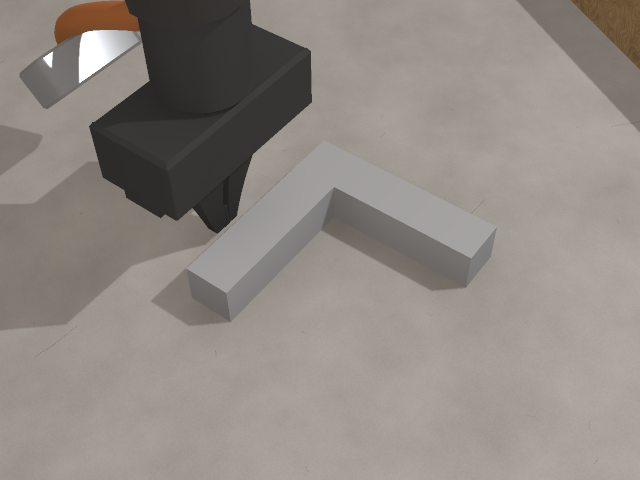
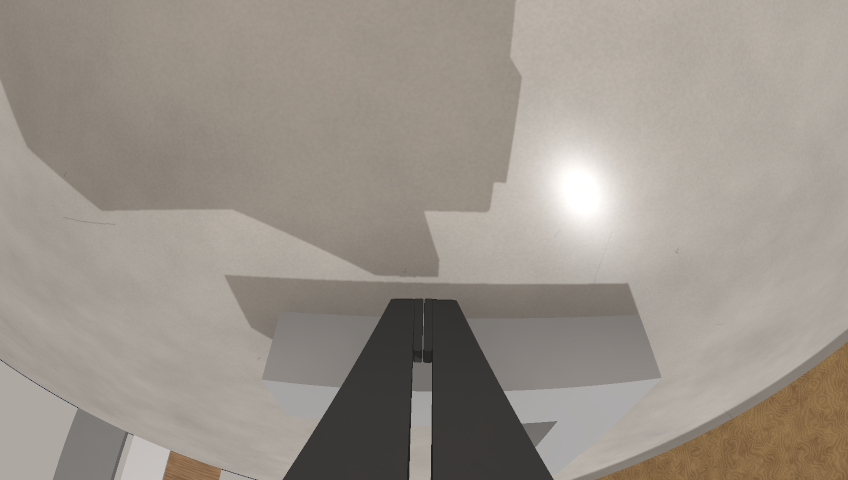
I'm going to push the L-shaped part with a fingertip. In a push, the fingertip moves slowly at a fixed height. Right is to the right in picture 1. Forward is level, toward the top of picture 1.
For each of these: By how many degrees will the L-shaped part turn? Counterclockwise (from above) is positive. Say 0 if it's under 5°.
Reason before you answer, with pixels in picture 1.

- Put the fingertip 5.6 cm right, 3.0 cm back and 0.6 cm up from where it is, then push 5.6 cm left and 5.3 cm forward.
Center of mass: (336, 224)
Path: (323, 256) to (223, 185)
Looking along the push, its line passes 2.3 cm left of the center of mass.
Pushing on the left turns it clockwise.
Answer: -21
